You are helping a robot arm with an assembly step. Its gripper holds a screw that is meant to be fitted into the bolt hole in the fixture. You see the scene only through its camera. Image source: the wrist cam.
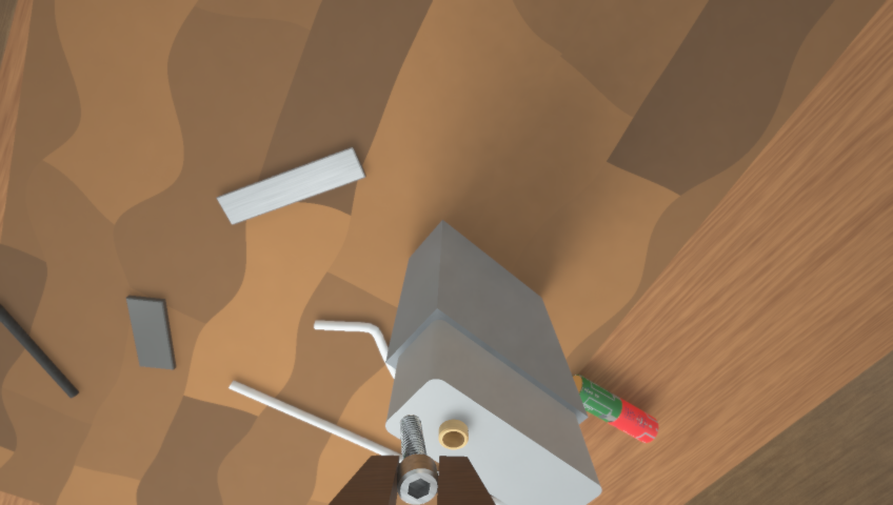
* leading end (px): (410, 423)
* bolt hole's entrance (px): (453, 439)
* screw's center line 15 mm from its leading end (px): (415, 462)
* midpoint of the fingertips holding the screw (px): (419, 464)
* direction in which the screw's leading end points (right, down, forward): [-0.16, -0.23, 0.96]
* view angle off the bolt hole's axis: 47°
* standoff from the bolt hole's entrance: 10 mm
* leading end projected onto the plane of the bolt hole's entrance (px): (413, 397)
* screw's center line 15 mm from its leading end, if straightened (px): (404, 471)
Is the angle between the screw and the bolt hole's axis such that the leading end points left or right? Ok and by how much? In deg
left, 10°
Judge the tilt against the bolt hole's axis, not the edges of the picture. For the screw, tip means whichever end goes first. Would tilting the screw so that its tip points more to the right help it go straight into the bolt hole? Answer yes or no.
yes
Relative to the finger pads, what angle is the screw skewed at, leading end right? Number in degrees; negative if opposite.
-10
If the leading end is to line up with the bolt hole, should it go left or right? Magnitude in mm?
right, 13 mm
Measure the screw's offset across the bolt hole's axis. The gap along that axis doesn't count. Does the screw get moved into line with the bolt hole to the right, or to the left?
right
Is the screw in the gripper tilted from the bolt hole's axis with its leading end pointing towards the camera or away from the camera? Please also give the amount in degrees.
away, 10°
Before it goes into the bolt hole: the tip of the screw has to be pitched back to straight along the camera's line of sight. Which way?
Toward the lens
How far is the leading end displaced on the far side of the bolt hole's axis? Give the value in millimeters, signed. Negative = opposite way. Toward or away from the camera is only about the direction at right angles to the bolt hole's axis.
-16
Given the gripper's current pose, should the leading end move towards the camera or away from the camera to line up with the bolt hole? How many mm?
away, 16 mm
